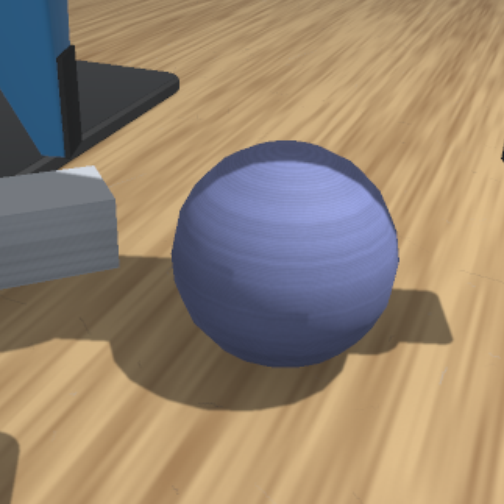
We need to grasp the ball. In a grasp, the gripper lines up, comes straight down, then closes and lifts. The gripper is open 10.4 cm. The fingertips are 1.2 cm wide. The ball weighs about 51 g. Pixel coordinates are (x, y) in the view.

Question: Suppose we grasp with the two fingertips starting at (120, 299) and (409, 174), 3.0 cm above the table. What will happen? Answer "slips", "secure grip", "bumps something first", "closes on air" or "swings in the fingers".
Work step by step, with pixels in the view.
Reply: Way in: clear.
The fingers overlap it by 2.5 cm from their tips.
Width at the pads: 5.4 cm
Once gripped, the pads press on it about 10° from head-on.
Weight: about 51 g
Center of mass: (284, 253), 0.6 cm horizontally from the middle of where it's gripped
The pads can hold that.
Answer: secure grip
